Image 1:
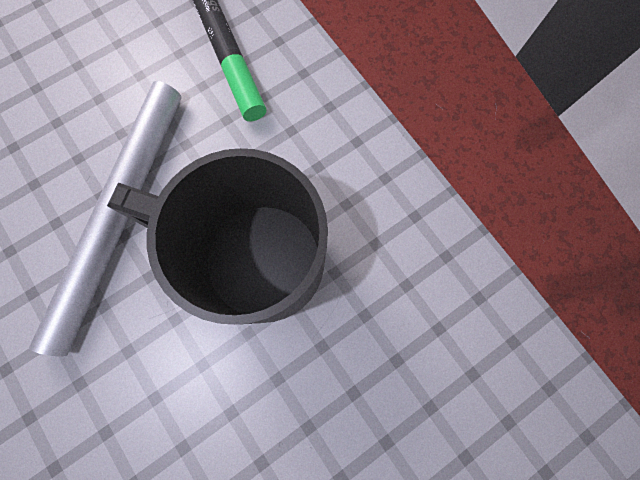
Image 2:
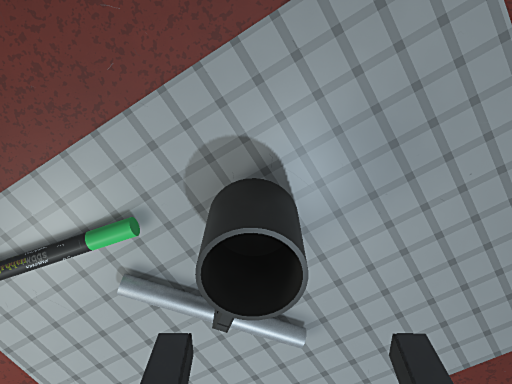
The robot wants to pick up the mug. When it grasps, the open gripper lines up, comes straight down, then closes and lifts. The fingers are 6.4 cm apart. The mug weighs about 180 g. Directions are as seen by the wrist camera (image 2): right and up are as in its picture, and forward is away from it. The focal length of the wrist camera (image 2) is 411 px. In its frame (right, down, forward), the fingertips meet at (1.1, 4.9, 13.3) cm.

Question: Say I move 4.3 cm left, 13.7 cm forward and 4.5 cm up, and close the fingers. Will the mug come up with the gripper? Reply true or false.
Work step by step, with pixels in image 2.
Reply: Open fingertips: (159, 198) and (256, 198)
Their height above the table: 5.3 cm
Way in: clear.
Between the pads: nothing. They close 0.3 cm to the side of it.
Answer: false

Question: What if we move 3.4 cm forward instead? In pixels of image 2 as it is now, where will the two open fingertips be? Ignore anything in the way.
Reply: (205, 312) and (362, 313)

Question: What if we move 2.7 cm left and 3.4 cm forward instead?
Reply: (138, 313) and (296, 313)

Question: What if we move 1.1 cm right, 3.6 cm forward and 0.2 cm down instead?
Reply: (232, 317) and (388, 318)

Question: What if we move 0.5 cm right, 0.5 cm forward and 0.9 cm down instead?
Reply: (209, 365) and (400, 365)
